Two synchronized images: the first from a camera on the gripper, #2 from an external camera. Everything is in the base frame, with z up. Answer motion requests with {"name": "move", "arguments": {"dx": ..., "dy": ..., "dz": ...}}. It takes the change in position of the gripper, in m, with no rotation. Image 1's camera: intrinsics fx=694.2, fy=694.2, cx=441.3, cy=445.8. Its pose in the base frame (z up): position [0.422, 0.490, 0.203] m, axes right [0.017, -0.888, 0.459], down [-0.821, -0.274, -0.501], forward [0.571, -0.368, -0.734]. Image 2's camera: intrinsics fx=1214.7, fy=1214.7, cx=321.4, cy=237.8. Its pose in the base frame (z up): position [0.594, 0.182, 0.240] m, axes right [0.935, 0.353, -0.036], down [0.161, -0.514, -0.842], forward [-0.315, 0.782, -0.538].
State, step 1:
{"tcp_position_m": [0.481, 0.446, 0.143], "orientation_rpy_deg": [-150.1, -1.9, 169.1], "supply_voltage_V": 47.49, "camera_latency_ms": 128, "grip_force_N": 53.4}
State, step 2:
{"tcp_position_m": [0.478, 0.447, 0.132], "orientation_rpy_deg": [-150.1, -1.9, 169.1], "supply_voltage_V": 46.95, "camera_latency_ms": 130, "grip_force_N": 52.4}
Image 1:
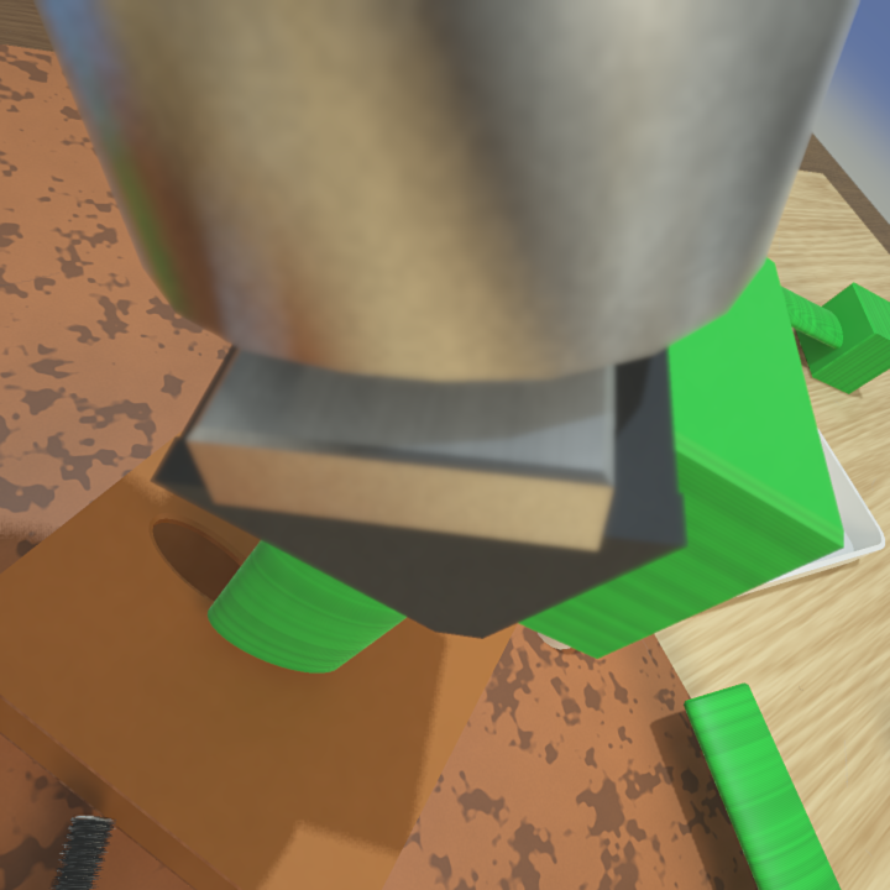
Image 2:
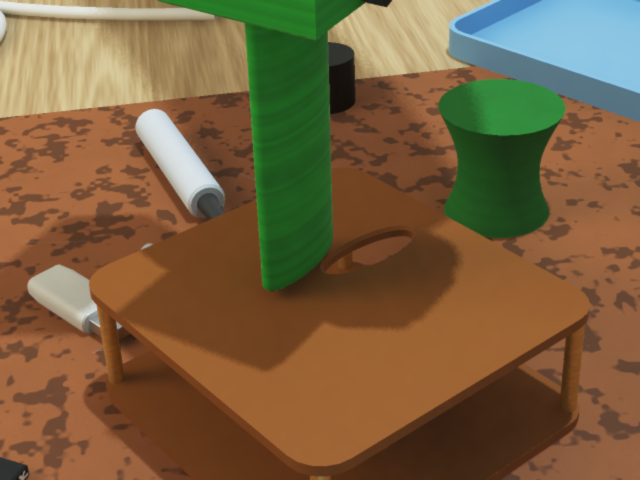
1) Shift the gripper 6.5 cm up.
{"name": "move", "arguments": {"dx": 0.000, "dy": 0.000, "dz": 0.065}}
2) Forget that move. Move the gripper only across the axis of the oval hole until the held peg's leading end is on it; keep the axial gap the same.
{"name": "move", "arguments": {"dx": 0.016, "dy": 0.017, "dz": 0.000}}
